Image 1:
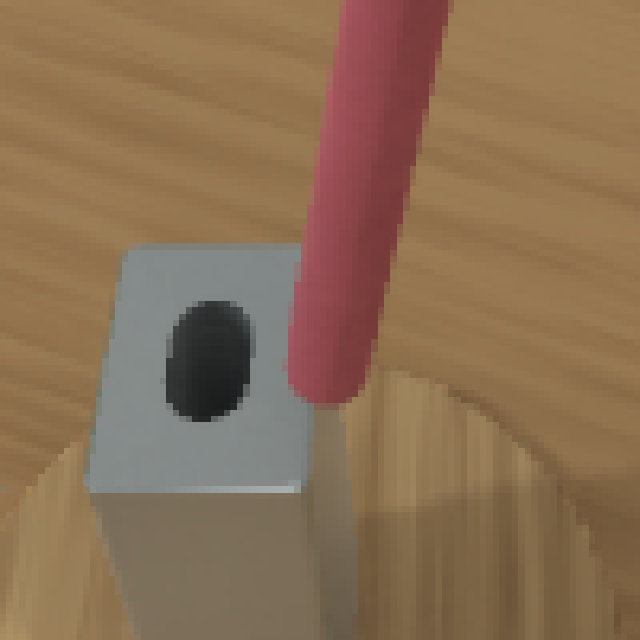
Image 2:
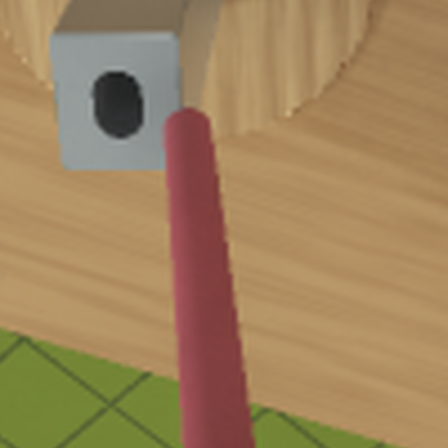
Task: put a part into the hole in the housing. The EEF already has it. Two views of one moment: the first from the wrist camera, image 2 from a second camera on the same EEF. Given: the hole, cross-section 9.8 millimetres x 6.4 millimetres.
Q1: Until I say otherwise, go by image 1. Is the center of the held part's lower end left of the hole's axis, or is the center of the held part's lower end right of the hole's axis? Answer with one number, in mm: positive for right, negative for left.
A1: 8.8
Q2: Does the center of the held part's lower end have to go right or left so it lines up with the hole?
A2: Left
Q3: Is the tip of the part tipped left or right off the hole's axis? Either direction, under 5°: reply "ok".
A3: Left
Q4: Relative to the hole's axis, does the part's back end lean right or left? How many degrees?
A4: Right, 8.8°
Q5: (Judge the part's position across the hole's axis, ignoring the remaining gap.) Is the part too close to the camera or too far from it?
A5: Too close
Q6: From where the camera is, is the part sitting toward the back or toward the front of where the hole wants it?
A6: front
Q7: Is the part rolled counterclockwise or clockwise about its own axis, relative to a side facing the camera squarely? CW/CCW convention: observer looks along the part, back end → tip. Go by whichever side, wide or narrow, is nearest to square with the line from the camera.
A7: Counterclockwise
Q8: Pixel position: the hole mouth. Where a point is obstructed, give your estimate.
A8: (209, 359)
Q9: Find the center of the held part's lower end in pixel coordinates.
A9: (328, 347)
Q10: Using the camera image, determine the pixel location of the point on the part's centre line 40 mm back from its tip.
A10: (394, 7)
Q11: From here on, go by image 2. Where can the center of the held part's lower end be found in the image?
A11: (188, 140)
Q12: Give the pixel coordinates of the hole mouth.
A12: (118, 105)
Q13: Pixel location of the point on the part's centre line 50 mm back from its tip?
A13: (213, 395)
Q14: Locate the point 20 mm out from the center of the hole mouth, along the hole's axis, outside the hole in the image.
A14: (90, 183)
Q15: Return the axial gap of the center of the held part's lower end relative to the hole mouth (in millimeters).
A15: 5.8 mm
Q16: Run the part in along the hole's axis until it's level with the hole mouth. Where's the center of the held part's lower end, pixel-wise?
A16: (193, 119)
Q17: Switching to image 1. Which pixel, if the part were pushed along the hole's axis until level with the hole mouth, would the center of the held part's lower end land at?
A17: (333, 385)
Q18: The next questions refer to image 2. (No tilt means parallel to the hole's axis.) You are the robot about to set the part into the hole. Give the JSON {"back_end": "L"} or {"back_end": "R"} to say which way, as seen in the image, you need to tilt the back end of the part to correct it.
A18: {"back_end": "L"}
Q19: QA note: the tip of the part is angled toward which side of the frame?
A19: Left
